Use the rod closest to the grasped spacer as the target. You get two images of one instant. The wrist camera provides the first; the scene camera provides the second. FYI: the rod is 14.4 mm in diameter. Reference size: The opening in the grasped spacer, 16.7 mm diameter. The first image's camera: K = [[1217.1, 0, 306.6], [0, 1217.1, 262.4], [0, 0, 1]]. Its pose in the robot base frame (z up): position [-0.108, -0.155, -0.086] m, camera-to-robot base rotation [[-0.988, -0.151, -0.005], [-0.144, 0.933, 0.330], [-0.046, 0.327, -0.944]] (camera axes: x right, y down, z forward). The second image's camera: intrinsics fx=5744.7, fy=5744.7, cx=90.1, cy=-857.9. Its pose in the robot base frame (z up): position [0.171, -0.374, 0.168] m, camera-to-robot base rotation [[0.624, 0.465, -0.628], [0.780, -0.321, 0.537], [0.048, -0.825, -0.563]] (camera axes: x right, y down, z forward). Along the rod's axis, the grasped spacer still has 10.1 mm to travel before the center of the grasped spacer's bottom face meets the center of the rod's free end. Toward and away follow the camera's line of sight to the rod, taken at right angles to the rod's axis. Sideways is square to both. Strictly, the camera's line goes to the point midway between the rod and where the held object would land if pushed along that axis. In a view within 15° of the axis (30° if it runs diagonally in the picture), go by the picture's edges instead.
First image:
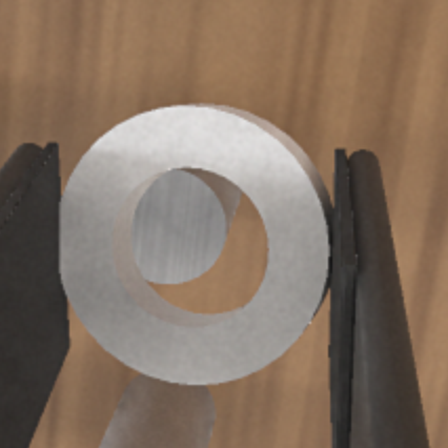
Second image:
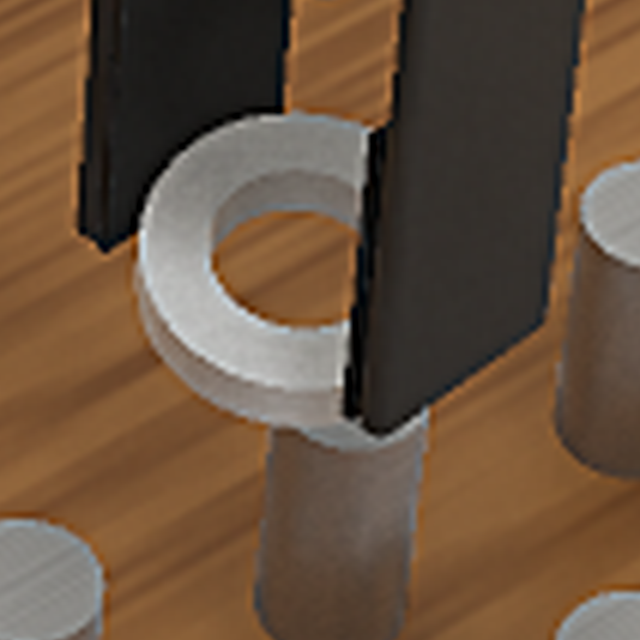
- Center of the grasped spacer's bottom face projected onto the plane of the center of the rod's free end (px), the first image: [216, 212]
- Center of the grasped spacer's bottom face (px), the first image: [205, 238]
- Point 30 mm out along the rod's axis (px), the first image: [115, 322]
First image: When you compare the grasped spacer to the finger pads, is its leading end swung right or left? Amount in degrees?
Right, 10°
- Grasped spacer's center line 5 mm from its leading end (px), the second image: [300, 257]
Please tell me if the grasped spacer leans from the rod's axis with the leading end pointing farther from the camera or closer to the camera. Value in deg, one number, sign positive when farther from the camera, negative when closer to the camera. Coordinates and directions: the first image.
5
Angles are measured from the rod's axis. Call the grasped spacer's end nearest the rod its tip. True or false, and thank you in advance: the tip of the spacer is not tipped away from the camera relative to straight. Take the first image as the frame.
False
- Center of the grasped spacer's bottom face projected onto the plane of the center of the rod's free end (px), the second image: [289, 366]
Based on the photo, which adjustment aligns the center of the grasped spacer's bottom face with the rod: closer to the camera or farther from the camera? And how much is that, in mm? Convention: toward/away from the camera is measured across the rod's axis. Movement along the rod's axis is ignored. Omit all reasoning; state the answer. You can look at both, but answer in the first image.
Farther, 4.2 mm
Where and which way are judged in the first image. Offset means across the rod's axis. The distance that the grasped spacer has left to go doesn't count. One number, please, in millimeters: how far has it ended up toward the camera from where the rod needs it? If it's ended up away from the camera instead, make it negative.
+4.2 mm
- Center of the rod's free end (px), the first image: [165, 226]
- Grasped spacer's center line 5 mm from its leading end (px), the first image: [193, 246]
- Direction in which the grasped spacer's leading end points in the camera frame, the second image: [-0.03, 0.69, 0.72]
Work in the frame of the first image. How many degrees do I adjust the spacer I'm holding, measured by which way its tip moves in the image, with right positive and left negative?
-11°
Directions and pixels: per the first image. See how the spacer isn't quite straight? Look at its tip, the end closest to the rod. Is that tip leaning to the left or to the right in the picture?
Right
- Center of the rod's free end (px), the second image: [352, 391]
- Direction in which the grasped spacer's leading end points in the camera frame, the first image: [0.17, -0.17, 0.97]
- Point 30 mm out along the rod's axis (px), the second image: [377, 152]
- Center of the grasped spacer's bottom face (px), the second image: [296, 288]
